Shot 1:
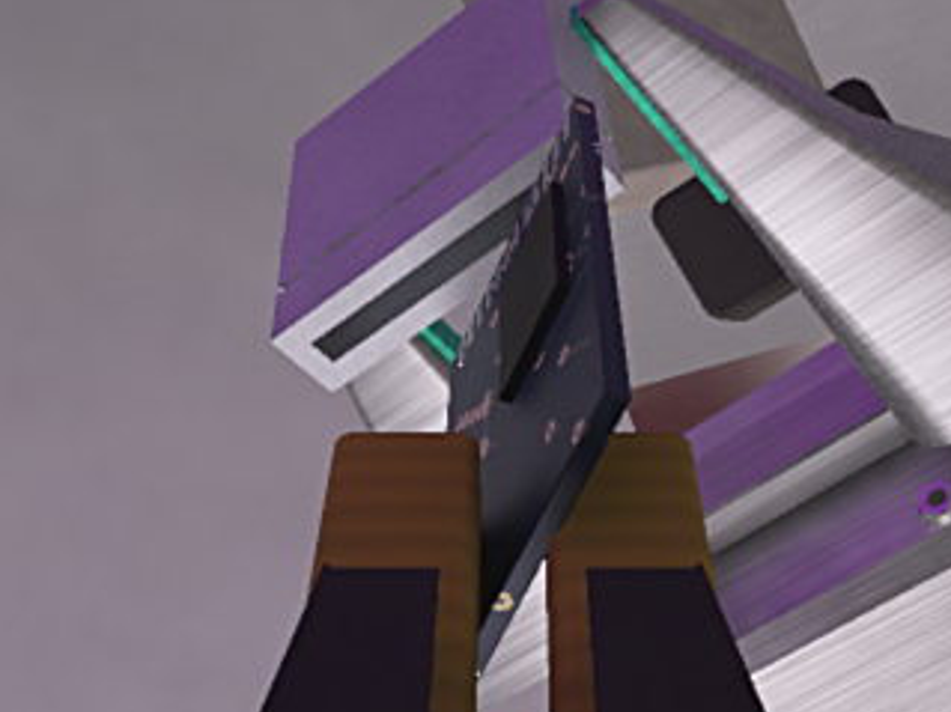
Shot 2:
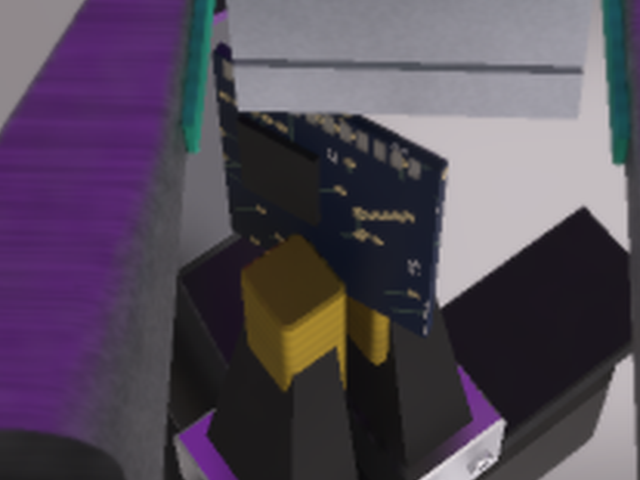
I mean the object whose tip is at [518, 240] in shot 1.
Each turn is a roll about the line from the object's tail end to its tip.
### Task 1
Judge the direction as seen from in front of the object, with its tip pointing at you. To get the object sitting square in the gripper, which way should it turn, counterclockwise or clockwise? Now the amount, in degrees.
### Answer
clockwise, 22°
